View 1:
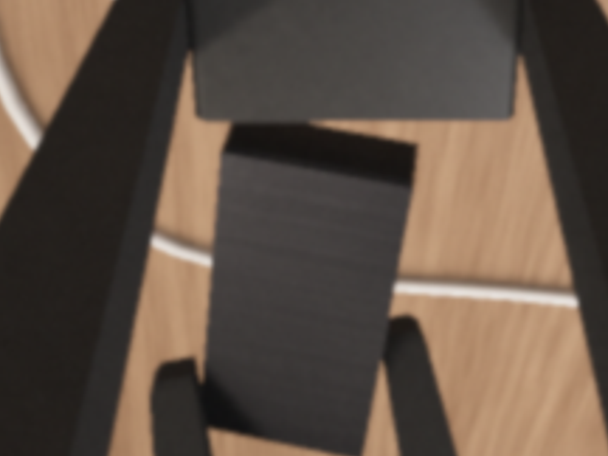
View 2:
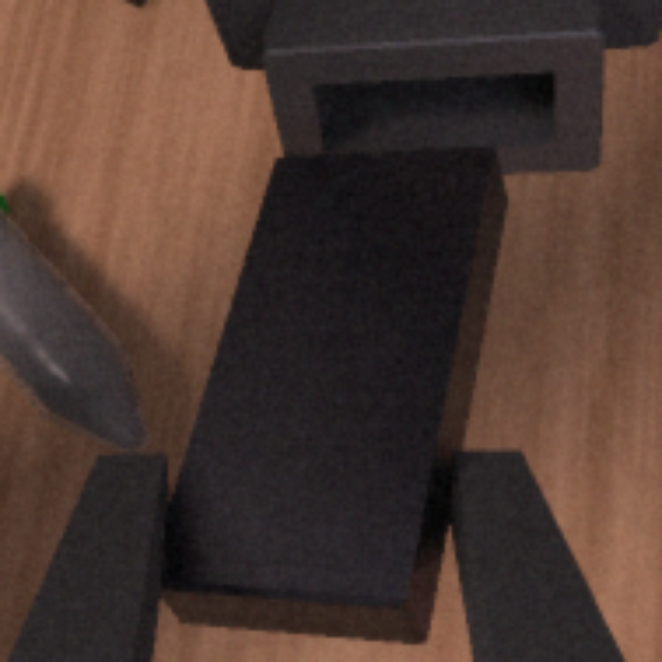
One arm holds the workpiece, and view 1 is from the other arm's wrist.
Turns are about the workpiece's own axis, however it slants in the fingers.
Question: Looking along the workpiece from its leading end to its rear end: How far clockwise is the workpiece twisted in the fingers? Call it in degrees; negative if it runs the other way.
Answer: 16.3
